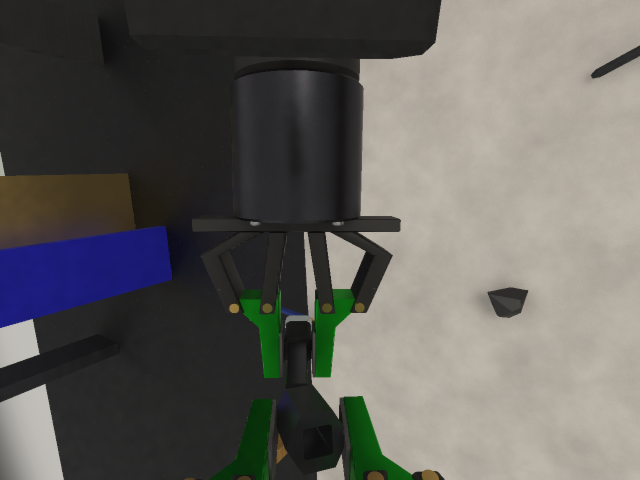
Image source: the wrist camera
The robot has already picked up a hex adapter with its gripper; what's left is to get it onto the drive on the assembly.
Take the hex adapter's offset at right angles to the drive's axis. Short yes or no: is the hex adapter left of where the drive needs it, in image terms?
No
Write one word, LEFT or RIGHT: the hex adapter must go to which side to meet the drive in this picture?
LEFT
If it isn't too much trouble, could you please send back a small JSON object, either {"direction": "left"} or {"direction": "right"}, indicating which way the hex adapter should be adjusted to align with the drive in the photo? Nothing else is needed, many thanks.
{"direction": "left"}
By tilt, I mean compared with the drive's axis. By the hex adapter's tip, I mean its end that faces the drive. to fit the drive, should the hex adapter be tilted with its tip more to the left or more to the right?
right
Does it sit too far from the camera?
No.
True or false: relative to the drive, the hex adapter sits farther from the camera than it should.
False
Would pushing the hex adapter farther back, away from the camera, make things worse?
No
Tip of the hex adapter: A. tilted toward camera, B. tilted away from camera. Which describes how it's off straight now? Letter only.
B
